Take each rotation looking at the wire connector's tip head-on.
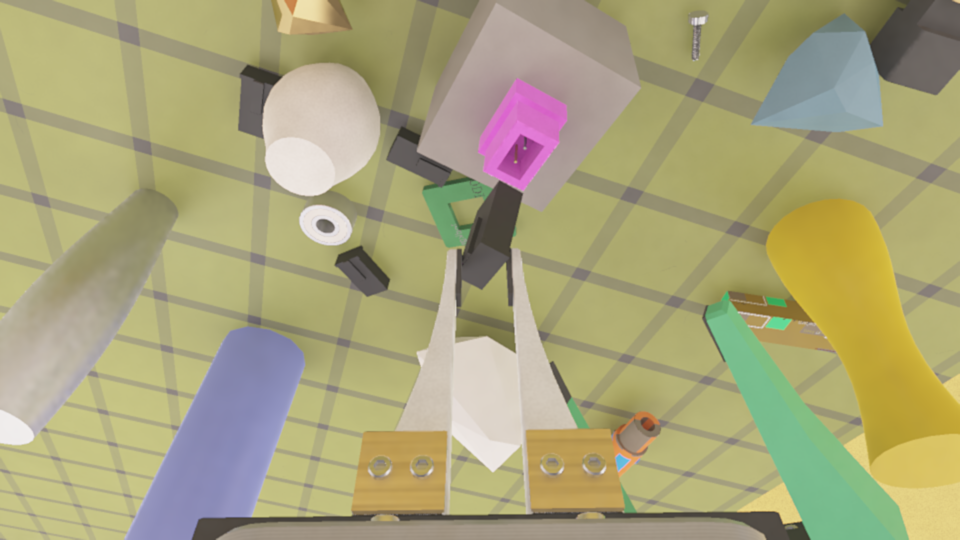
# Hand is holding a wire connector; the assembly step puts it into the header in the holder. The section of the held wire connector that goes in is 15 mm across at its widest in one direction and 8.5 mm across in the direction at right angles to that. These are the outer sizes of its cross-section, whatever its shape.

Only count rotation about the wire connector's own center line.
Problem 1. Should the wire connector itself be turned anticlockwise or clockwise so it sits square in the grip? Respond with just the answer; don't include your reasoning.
clockwise

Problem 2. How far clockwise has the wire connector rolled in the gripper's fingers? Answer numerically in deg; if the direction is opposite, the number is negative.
-28
